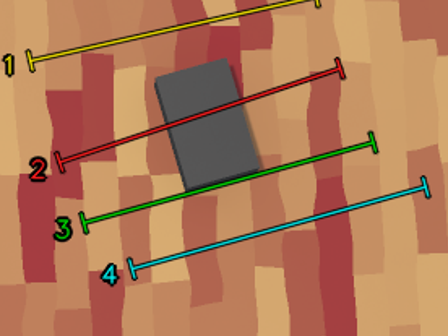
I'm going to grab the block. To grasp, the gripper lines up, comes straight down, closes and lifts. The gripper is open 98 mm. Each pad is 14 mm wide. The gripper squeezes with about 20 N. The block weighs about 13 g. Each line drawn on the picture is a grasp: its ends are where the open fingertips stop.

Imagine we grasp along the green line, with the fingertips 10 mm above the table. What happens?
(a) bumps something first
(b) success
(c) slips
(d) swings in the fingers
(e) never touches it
b
